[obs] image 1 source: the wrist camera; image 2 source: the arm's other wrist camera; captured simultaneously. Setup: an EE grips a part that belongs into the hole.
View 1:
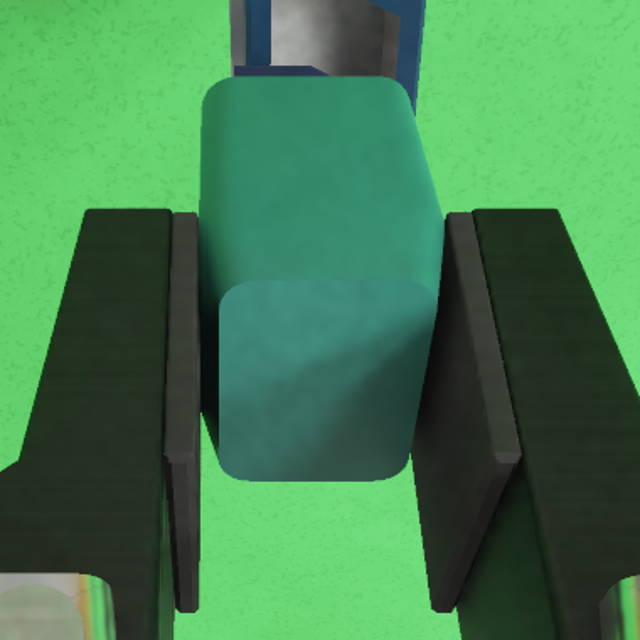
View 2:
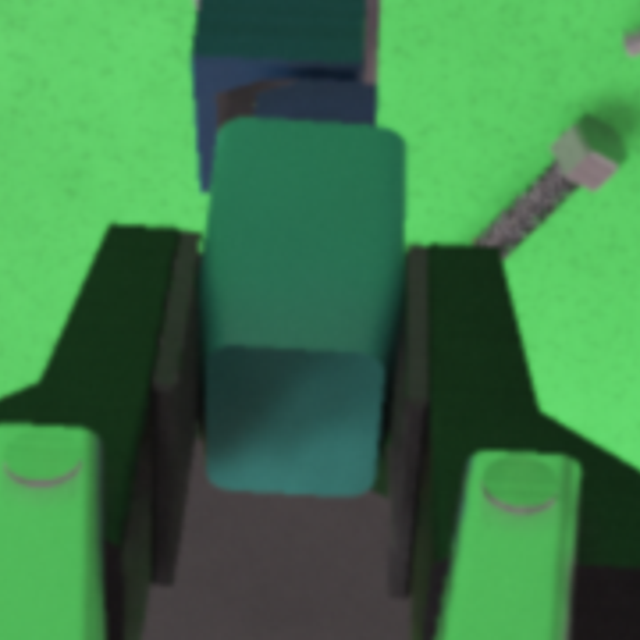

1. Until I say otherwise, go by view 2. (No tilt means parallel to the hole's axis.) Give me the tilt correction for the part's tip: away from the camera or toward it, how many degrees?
Toward the camera, 5°
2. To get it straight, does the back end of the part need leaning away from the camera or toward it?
Away from the camera
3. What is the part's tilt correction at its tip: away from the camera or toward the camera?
The tip needs 5° toward the camera.
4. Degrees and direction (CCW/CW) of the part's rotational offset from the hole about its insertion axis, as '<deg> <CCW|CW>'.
2 CW
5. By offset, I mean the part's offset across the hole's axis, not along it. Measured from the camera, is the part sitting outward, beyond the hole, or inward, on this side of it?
Inward
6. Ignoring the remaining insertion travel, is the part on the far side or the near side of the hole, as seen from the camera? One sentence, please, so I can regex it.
It is on the near side.
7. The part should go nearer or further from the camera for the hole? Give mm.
Further, 4.0 mm.
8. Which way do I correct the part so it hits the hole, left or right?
left
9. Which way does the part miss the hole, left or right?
right
